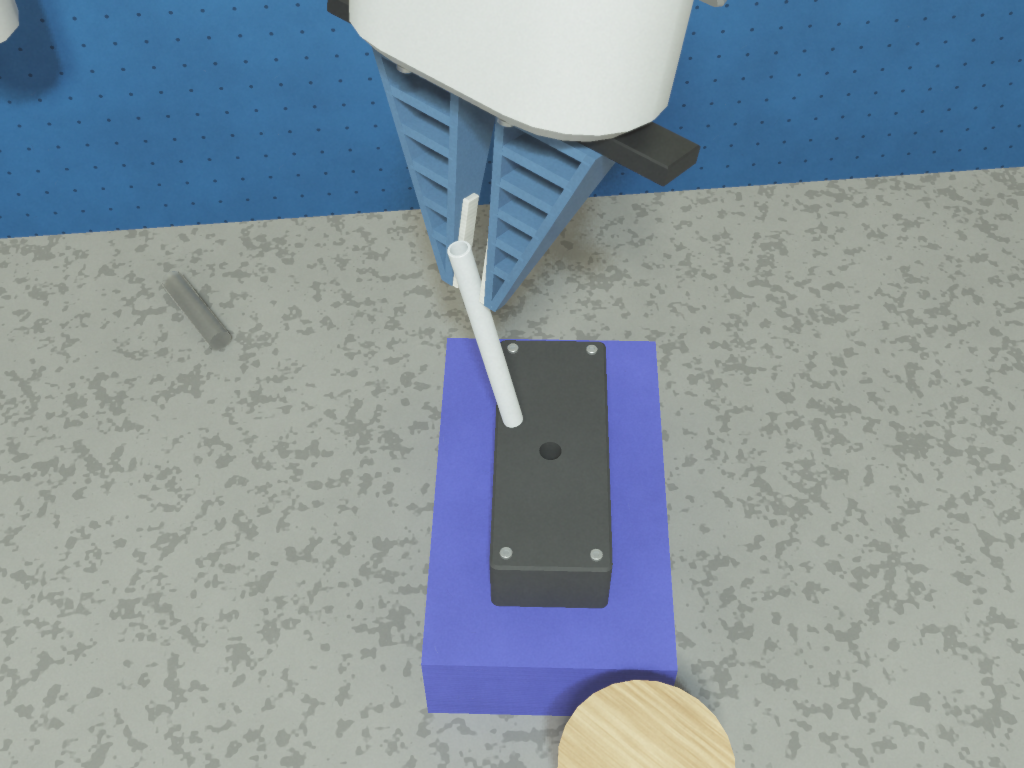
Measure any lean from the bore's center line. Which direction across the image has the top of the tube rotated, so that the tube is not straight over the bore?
Left
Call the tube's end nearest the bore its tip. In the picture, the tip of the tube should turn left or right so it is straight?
left
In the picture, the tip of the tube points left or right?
right
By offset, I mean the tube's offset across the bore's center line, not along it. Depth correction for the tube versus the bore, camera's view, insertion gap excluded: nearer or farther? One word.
nearer
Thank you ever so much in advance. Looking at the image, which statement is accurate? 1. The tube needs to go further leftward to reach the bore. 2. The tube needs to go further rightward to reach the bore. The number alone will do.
2
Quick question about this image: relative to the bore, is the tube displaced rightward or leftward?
It's displaced leftward.
